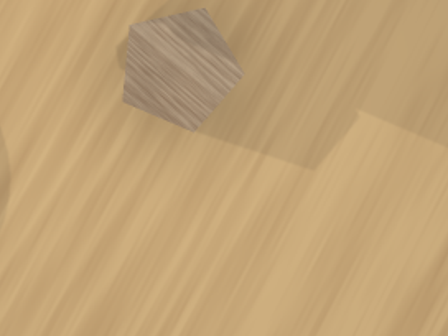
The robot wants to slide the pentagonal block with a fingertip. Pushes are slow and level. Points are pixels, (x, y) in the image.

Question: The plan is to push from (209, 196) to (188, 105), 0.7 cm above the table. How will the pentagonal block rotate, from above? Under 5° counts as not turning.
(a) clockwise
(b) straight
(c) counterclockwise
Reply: b

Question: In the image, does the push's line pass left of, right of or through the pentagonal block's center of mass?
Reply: Through it

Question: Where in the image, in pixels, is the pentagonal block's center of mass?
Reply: (177, 70)

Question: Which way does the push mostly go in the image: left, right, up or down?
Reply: up
